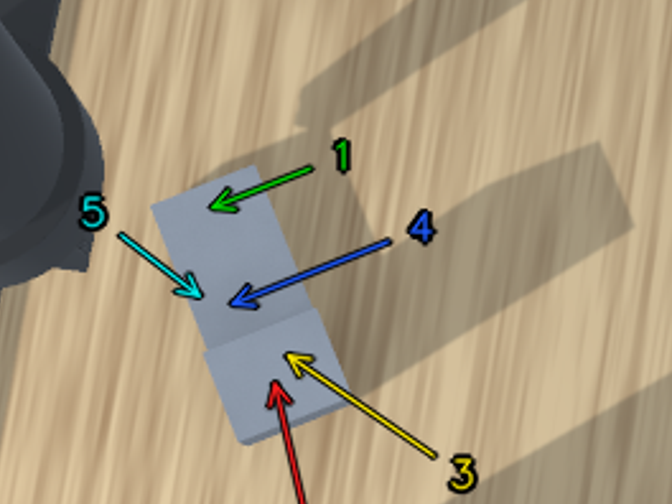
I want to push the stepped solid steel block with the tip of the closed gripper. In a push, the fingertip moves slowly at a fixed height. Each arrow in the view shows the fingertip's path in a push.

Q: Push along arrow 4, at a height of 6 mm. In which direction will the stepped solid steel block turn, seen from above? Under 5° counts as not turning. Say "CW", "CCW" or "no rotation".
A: CCW
